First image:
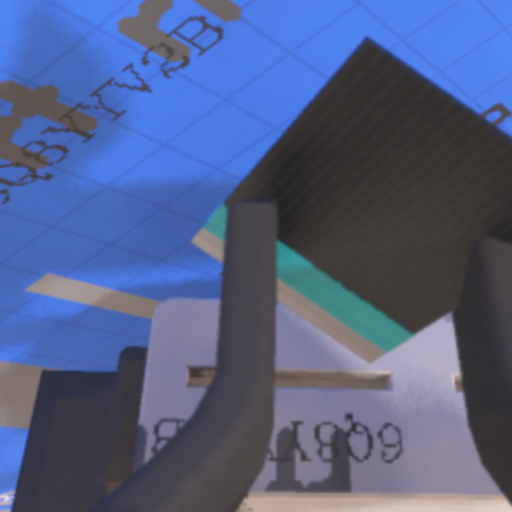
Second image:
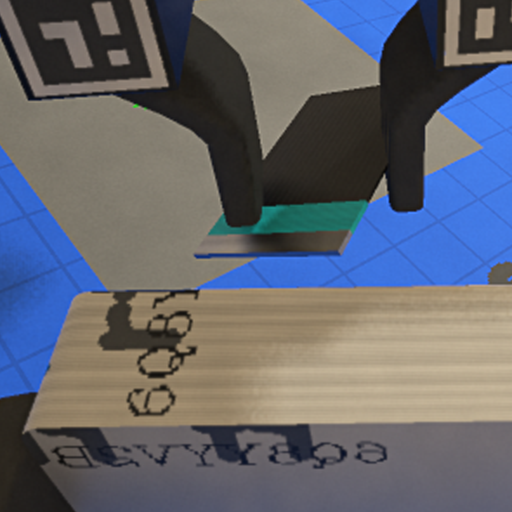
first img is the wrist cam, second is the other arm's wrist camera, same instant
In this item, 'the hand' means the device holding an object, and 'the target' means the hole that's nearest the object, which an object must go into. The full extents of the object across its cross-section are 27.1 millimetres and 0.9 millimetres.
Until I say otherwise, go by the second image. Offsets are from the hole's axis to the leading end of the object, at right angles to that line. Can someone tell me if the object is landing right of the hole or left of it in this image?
It's landing left of it.
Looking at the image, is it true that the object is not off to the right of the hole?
Yes
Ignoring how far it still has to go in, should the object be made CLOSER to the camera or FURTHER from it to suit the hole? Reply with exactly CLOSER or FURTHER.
CLOSER
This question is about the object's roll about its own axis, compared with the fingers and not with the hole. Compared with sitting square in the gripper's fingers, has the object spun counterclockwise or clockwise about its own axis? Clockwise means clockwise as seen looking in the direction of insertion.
Clockwise
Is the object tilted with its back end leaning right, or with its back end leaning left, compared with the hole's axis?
Right
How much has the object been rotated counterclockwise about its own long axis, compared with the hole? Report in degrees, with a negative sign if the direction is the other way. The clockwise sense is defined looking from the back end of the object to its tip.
-23
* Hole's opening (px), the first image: (290, 378)
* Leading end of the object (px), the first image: (282, 299)
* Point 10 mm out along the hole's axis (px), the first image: (298, 353)
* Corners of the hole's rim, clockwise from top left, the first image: (188, 367), (389, 373), (391, 389), (187, 384)
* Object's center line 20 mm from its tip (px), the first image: (364, 230)
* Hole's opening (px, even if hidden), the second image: (264, 354)
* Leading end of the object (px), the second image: (262, 254)
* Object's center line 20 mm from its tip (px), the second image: (320, 165)
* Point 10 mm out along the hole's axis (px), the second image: (273, 287)
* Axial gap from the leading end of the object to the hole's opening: 18.4 mm
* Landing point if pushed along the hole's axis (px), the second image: (244, 369)
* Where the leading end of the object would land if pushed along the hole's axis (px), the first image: (270, 351)
